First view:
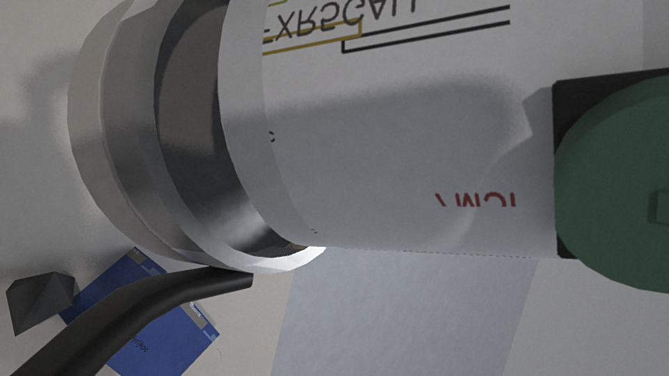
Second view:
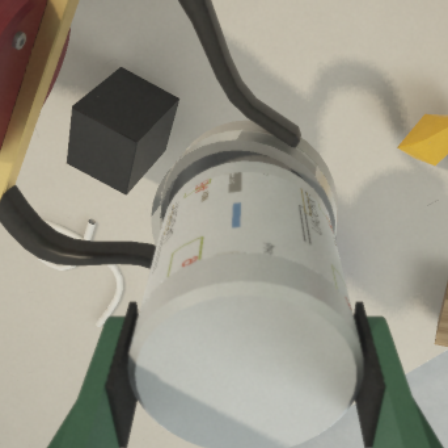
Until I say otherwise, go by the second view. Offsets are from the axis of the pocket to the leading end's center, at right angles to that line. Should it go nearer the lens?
No
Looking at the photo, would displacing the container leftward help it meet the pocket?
Yes
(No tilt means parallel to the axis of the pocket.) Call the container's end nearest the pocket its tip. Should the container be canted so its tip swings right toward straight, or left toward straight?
Right
